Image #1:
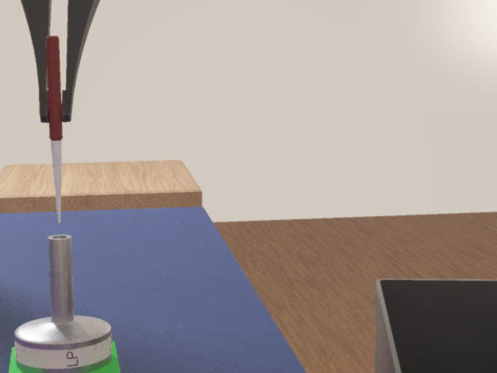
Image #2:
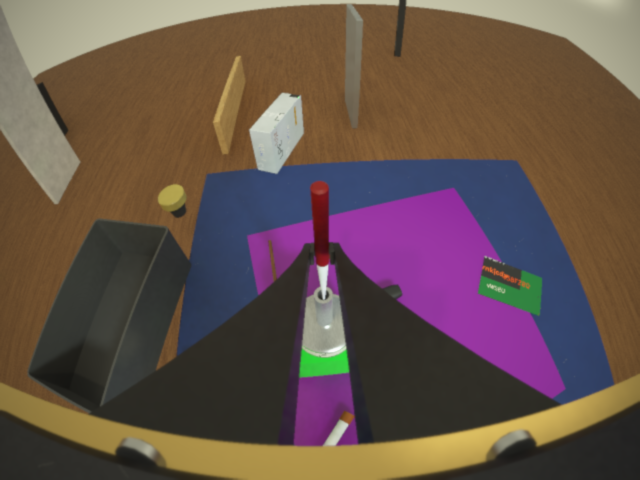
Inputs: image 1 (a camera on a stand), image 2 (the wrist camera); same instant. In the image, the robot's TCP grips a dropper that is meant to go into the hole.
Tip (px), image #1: (59, 222)
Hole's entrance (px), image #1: (59, 237)
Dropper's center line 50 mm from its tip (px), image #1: (55, 127)
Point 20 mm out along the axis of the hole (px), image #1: (58, 199)
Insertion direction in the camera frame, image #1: [0.01, 0.99, 0.16]
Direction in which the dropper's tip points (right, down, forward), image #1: [0.01, 0.99, 0.16]
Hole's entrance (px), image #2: (323, 294)
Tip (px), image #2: (323, 298)
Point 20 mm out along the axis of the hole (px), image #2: (322, 280)
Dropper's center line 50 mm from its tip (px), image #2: (322, 255)
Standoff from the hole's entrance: 7 mm
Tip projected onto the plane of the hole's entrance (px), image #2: (324, 302)
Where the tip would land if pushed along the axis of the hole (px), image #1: (59, 234)
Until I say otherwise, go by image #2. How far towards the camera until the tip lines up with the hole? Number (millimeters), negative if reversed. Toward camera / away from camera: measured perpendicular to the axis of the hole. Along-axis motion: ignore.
-6
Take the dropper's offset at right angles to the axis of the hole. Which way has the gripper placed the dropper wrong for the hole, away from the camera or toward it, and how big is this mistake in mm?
Toward the camera, 6 mm.
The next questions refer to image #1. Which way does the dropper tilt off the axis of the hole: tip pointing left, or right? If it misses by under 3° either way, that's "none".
none
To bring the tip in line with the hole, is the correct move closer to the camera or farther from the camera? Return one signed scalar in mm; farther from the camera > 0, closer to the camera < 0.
-6
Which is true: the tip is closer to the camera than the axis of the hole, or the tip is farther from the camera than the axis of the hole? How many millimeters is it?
Farther, 6 mm
